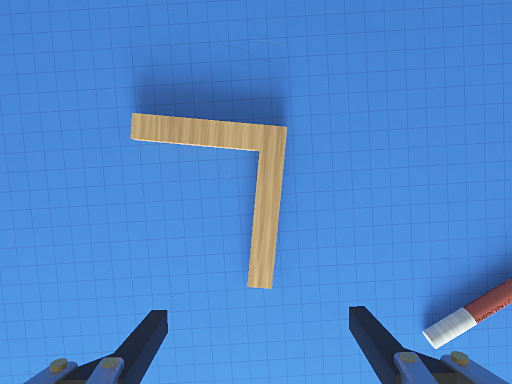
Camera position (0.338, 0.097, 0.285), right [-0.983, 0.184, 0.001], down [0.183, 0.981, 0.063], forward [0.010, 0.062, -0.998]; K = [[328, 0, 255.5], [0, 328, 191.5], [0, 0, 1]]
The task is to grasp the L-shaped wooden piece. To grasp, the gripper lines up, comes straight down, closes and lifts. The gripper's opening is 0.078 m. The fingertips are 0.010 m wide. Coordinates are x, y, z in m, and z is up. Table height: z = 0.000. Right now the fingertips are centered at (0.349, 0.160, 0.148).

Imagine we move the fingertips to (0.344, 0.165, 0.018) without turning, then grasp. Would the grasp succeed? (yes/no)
no
